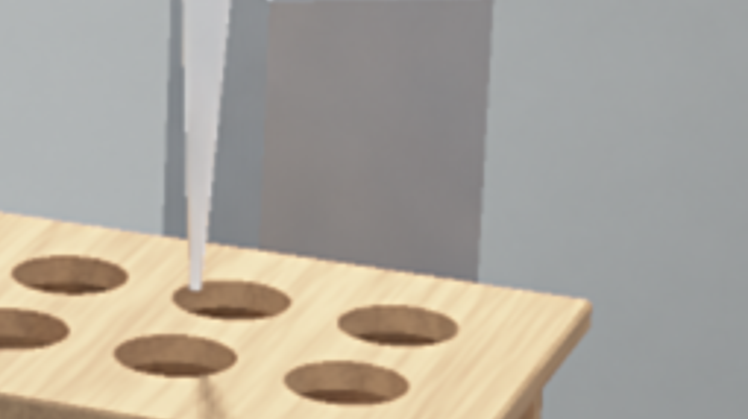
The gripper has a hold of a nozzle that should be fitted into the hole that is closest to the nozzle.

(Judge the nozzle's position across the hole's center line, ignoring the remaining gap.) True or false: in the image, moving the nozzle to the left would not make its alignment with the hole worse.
True
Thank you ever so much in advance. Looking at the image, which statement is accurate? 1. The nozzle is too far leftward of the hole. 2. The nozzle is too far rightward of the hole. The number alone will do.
2
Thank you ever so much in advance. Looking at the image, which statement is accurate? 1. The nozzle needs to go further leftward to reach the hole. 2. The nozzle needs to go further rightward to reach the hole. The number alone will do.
1
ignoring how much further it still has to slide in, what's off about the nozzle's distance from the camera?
it's too far
